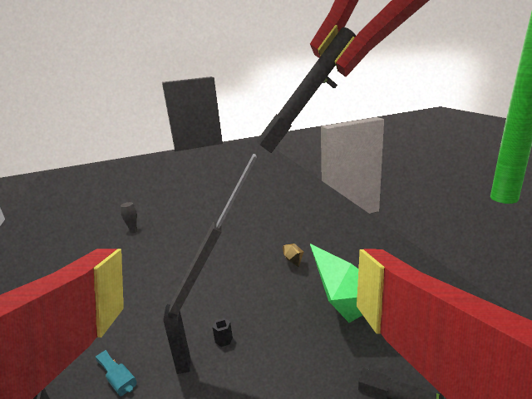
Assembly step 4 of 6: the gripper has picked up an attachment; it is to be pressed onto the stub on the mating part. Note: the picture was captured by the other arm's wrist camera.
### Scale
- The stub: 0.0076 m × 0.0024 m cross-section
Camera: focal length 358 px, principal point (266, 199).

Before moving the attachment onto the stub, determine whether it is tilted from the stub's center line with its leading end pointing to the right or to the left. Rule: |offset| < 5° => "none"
left
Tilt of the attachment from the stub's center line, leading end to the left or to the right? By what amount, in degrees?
9° left
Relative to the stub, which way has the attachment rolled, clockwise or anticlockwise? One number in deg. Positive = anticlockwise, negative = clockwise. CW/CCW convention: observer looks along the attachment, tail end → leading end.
0
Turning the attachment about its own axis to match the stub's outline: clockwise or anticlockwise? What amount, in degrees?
0°
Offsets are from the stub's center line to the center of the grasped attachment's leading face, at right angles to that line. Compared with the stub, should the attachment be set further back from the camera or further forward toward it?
Further back
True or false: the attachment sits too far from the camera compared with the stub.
False
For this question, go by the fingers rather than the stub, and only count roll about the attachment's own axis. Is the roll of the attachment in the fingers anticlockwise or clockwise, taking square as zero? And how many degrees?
31° anticlockwise
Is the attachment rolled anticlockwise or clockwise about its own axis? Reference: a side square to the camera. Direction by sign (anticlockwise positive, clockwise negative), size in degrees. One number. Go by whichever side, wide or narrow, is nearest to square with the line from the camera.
+14
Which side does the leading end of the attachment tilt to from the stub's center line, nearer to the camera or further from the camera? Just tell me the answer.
nearer
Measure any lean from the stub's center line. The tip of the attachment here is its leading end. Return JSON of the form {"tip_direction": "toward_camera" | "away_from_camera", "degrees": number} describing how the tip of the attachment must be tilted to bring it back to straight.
{"tip_direction": "away_from_camera", "degrees": 5}
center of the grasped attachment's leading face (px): (263, 146)
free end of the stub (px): (255, 155)
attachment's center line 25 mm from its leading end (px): (284, 118)
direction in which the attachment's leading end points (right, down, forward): [-0.60, 0.77, 0.19]
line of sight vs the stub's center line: 78°
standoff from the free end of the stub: 11.3 mm
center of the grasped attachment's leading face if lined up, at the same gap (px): (262, 142)
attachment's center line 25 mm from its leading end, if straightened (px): (280, 116)
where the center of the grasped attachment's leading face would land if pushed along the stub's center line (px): (256, 160)
